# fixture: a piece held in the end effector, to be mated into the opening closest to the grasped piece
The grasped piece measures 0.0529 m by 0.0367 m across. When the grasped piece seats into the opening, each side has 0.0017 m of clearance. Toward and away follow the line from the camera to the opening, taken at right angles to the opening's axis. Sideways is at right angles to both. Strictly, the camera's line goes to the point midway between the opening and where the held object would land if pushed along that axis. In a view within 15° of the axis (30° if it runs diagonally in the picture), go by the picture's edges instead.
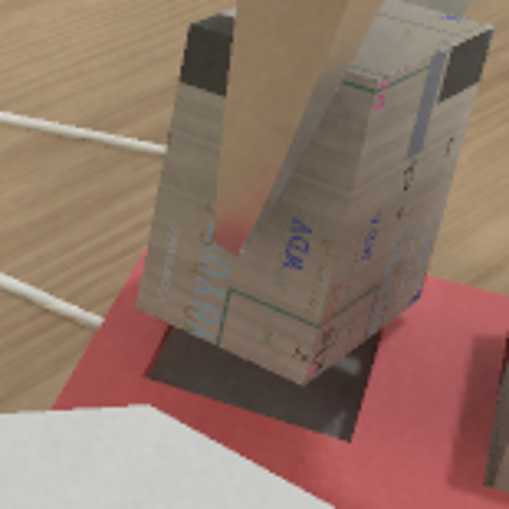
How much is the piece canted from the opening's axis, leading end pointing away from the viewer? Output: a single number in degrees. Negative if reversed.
-6
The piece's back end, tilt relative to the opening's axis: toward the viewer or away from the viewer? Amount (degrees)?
Away, 6°
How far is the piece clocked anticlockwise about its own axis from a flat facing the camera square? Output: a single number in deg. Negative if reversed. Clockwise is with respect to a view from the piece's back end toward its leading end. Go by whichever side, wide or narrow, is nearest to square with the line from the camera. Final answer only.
-22
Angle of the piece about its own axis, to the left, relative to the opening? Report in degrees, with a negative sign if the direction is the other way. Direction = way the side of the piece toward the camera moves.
17
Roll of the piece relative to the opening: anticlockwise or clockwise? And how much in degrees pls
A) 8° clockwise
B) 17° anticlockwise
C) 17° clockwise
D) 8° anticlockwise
C
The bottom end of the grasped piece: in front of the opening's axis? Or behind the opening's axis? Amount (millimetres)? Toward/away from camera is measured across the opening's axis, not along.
Behind, 1.5 mm
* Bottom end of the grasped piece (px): (279, 305)
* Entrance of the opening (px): (272, 335)
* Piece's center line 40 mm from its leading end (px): (320, 130)
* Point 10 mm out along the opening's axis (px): (281, 296)
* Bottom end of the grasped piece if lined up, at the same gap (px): (278, 308)
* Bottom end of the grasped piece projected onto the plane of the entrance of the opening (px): (273, 332)
